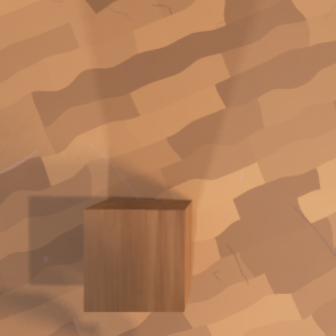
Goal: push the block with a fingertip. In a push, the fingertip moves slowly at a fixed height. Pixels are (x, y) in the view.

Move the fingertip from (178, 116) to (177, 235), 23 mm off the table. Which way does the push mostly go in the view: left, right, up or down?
down

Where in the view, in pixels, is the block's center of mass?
(142, 251)

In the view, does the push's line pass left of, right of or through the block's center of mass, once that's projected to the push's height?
Right of it

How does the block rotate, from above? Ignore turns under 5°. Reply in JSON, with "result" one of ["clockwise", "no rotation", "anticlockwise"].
{"result": "clockwise"}
